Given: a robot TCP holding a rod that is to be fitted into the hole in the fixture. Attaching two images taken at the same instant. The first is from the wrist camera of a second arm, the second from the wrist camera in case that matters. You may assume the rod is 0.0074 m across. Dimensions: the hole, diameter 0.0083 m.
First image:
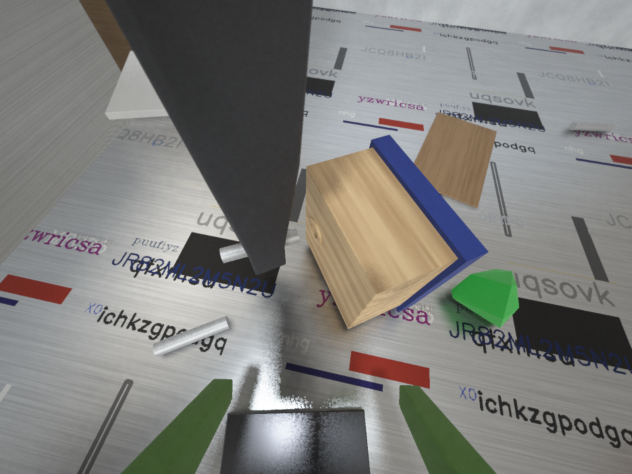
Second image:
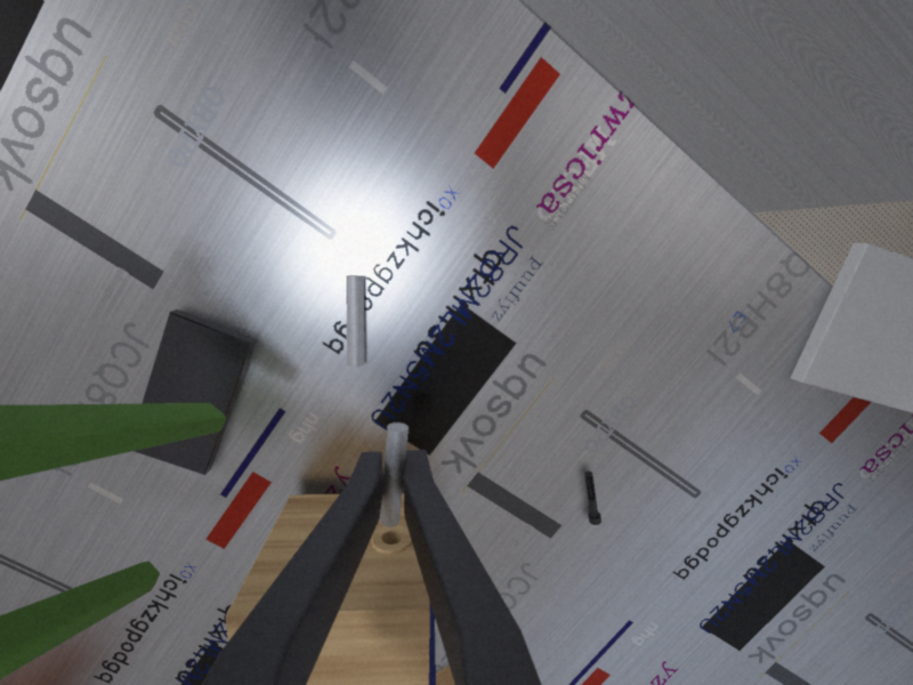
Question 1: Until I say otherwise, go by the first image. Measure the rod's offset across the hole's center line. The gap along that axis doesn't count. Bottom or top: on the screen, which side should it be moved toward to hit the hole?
bottom

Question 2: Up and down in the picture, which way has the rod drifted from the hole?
Up

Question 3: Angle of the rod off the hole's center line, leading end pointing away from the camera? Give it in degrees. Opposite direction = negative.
-3

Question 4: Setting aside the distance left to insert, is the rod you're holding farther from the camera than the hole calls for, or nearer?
Nearer

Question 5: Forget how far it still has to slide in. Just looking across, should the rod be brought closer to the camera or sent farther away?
farther away

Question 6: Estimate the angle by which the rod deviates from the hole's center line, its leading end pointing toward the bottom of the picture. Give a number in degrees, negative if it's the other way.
+4

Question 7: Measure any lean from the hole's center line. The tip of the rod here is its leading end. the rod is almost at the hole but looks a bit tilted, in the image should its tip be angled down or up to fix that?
its tip should be angled up.
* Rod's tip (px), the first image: (297, 235)
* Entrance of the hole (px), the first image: (313, 231)
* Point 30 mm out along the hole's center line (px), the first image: (259, 250)
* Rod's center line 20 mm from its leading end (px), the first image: (259, 245)
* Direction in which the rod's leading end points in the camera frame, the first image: [0.95, -0.26, 0.19]
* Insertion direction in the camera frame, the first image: [0.92, -0.33, 0.23]
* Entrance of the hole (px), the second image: (392, 537)
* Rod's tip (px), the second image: (389, 520)
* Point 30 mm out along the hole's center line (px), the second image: (391, 468)
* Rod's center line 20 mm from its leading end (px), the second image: (393, 473)
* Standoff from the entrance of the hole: 9.4 mm
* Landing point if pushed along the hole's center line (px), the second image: (389, 542)
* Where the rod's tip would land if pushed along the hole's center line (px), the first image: (314, 229)

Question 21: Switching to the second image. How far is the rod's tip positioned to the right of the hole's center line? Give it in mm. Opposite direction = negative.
-0.9

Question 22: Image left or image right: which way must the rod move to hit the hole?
Image right
